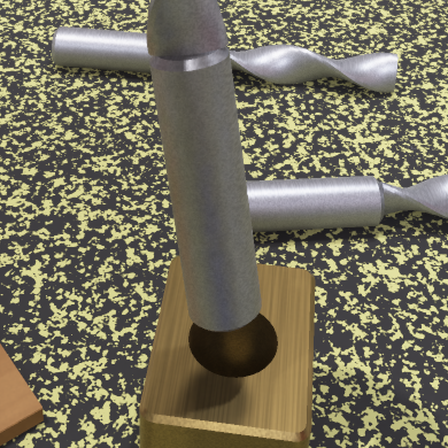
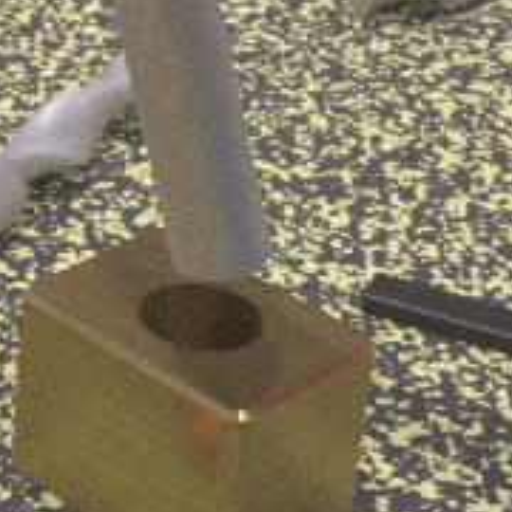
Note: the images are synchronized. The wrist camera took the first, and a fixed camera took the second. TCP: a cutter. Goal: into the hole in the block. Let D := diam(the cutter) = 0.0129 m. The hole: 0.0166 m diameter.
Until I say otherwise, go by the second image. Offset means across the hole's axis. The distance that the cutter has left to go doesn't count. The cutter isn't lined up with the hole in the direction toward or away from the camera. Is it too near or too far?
Too near
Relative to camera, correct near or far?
Far
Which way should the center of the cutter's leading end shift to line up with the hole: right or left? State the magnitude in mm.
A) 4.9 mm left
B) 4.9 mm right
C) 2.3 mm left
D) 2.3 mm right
C
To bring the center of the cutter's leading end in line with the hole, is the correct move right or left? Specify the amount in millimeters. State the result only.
left, 2.3 mm
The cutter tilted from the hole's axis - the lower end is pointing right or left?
right
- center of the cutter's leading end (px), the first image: (225, 313)
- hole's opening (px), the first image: (233, 339)
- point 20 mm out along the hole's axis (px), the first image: (239, 260)
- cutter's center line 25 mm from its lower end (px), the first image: (207, 186)
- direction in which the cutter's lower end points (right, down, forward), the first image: [0.13, 0.95, 0.29]
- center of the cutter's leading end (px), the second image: (224, 262)
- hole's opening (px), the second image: (200, 316)
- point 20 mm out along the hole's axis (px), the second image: (214, 188)
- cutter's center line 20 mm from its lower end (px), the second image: (194, 131)
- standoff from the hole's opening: 11.1 mm
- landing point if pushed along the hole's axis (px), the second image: (216, 333)
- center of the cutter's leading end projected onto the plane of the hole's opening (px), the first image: (222, 356)
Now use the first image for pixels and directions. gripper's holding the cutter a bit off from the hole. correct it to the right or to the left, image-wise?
to the right
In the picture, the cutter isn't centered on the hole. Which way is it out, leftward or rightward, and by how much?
Leftward, 1.7 mm
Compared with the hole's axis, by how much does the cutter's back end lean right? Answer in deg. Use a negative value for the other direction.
-10
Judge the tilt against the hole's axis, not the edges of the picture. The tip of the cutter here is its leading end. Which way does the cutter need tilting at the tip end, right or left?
Left
